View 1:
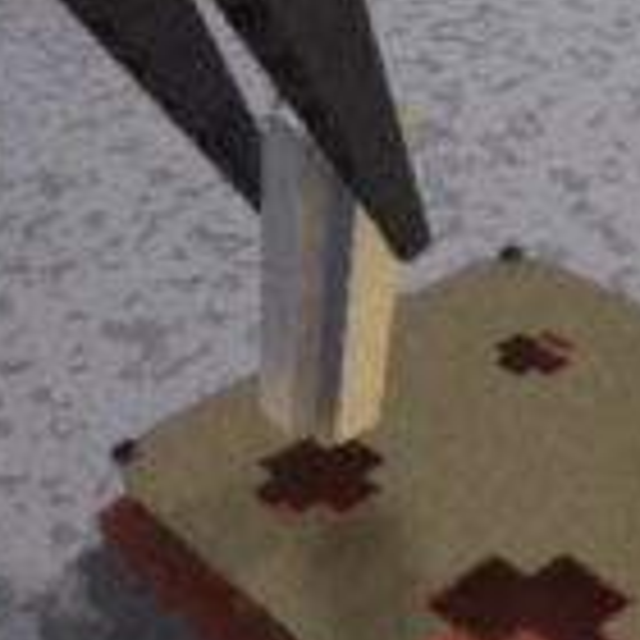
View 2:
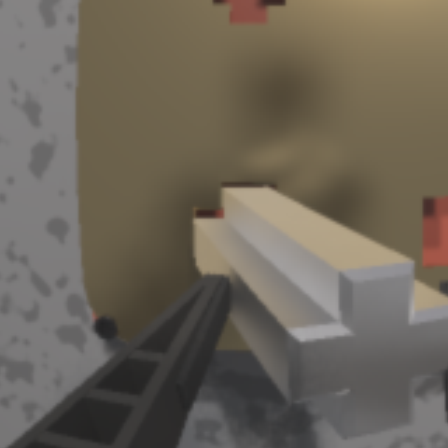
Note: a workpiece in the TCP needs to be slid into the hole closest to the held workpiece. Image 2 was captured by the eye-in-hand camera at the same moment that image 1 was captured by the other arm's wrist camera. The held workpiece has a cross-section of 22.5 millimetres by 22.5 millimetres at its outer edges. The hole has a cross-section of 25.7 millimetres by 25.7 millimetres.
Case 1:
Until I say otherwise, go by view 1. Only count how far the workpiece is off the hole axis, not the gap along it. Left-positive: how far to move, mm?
3 mm
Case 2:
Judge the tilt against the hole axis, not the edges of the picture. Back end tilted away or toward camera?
toward
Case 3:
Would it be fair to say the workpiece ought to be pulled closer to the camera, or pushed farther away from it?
pulled
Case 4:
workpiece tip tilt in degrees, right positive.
-9
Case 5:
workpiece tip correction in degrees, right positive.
9
